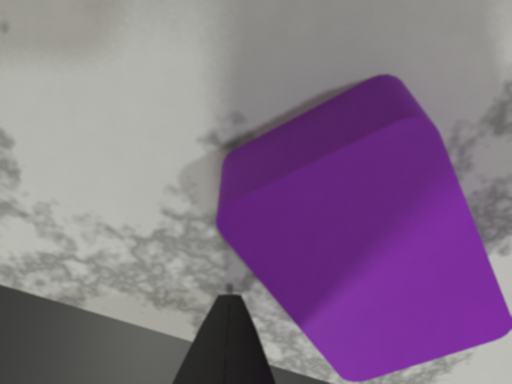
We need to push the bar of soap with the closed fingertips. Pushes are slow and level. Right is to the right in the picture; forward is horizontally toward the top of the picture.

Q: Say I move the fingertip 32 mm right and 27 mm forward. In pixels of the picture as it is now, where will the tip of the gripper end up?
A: (339, 240)

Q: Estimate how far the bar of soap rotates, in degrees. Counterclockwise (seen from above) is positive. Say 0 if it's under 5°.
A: 0
